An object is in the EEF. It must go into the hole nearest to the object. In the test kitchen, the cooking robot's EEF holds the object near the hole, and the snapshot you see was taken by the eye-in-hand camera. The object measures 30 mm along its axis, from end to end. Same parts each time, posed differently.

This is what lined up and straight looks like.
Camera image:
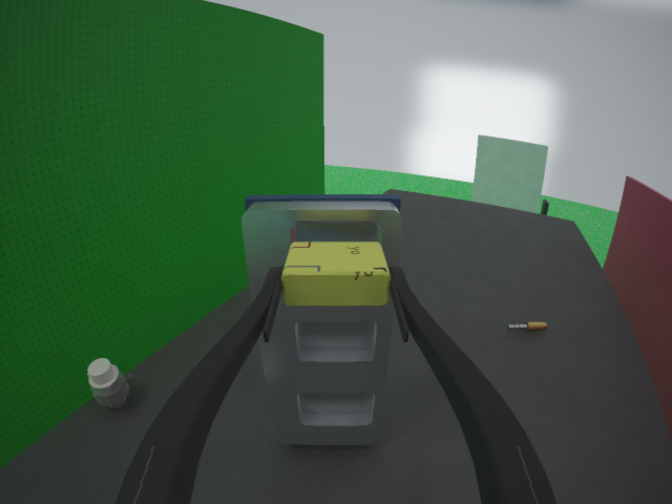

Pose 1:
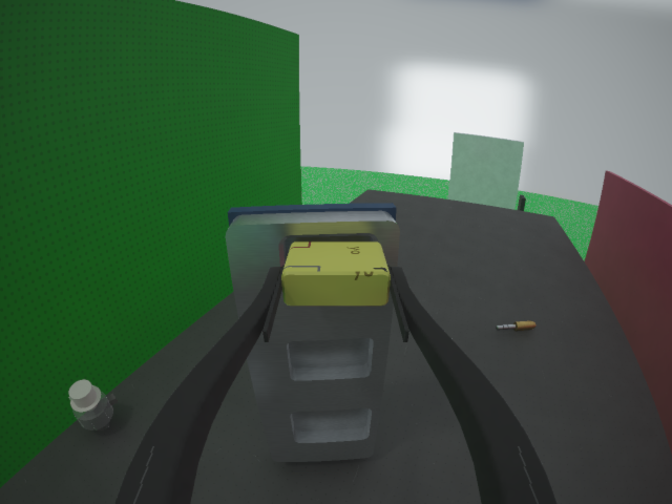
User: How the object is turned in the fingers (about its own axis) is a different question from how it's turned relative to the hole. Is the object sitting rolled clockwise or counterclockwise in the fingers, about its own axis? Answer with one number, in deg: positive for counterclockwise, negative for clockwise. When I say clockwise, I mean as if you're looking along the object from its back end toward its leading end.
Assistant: 0
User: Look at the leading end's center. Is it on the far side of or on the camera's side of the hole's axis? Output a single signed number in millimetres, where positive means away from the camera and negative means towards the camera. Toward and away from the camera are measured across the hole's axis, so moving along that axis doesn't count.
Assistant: -1
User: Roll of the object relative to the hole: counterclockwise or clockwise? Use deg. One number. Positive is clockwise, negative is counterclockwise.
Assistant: 0
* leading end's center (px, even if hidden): (335, 256)

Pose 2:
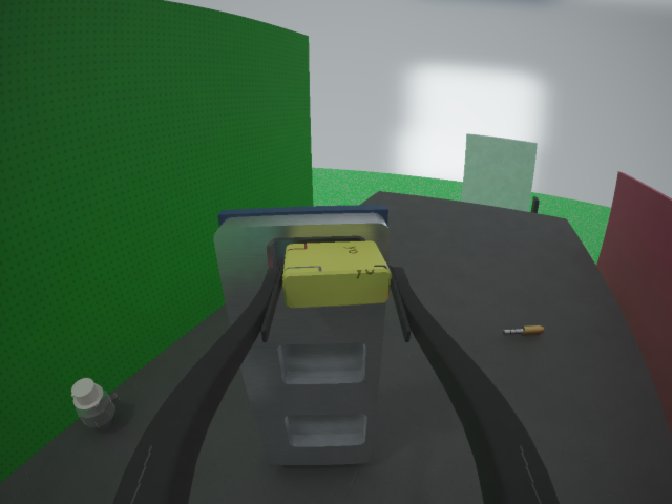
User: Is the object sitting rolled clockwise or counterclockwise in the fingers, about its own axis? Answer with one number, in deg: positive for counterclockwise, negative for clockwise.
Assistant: 0
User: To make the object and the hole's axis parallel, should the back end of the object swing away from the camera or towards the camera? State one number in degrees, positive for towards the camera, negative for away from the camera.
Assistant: -1
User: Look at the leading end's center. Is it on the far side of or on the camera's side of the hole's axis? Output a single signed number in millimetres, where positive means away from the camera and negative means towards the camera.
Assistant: -1
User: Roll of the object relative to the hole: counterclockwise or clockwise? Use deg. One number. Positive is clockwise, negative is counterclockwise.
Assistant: +1
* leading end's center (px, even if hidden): (331, 257)
